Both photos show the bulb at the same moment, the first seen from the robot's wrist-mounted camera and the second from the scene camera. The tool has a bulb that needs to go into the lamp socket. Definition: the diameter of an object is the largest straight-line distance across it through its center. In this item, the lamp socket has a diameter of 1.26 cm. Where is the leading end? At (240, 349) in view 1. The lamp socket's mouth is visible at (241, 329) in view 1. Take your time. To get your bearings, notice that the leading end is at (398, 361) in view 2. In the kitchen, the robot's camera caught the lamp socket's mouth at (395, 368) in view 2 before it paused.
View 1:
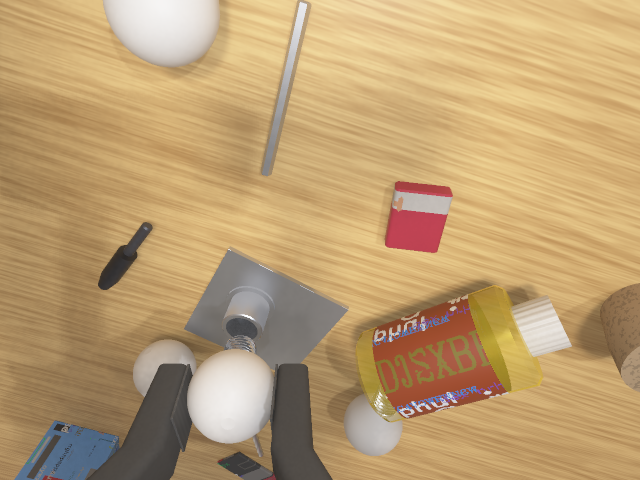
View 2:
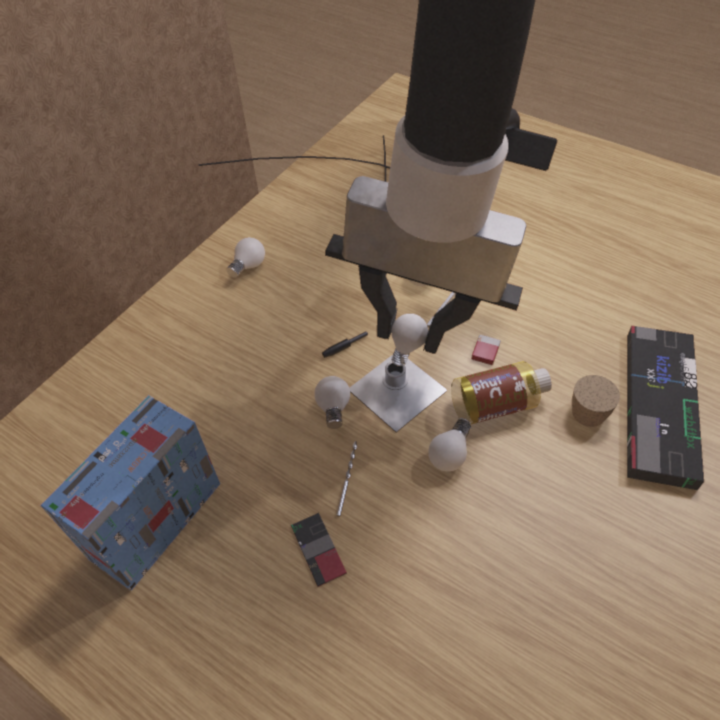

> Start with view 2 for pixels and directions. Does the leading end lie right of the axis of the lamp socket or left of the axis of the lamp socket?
Right

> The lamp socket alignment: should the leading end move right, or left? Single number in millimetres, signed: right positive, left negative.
-2.2

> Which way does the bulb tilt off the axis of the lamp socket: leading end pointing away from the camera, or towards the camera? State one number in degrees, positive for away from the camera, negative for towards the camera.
-17

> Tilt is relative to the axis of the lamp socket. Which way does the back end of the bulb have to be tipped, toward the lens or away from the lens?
Toward the lens

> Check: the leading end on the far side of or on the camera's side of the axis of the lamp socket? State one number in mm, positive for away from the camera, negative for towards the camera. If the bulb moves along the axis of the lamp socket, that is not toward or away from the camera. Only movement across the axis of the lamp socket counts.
-0.4
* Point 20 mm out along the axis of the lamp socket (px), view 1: (226, 372)
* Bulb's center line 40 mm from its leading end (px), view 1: (228, 421)
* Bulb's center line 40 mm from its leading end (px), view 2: (415, 318)
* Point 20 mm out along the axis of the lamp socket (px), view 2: (395, 352)
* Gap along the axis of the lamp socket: 9.6 mm
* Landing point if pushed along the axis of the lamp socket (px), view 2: (398, 369)
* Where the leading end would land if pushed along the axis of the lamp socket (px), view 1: (247, 329)

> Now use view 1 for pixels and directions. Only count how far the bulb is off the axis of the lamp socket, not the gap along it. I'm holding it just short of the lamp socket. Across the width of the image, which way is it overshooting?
To the right.

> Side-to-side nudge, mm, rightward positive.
-2.1 mm

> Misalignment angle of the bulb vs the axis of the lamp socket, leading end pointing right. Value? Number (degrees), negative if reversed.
-5

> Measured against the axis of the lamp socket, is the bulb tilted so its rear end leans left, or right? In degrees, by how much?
Right, 5 degrees
